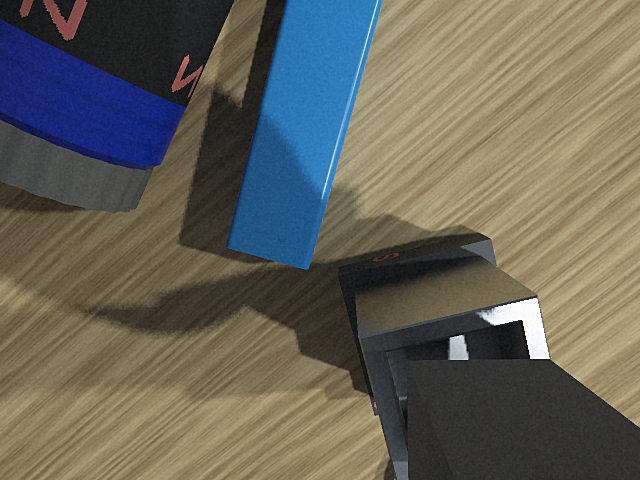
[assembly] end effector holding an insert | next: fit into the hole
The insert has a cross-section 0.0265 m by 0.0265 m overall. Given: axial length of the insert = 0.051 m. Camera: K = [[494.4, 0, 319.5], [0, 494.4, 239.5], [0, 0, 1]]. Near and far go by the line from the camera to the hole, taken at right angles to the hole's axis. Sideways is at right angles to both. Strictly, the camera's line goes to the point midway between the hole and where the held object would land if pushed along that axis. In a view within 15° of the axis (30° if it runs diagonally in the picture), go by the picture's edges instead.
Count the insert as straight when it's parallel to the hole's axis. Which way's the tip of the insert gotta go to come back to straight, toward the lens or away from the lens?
Toward
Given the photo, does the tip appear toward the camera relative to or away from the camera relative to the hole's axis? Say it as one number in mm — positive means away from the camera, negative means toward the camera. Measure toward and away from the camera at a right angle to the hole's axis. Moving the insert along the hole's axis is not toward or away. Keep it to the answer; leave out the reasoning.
2.0
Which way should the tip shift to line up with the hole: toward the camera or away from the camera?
toward
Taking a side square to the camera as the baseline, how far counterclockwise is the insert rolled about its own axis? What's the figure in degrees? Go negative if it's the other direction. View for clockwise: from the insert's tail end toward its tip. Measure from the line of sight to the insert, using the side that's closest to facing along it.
-30
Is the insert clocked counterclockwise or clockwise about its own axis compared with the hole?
clockwise
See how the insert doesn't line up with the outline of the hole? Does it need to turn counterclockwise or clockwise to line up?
counterclockwise
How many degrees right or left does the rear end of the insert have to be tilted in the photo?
2° left.
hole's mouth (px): x=466, y=400
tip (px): x=477, y=427
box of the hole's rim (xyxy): [386, 323, 545, 472]
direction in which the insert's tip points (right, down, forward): [0.05, -0.08, 1.00]
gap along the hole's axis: 7.2 mm
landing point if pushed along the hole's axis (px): x=468, y=409
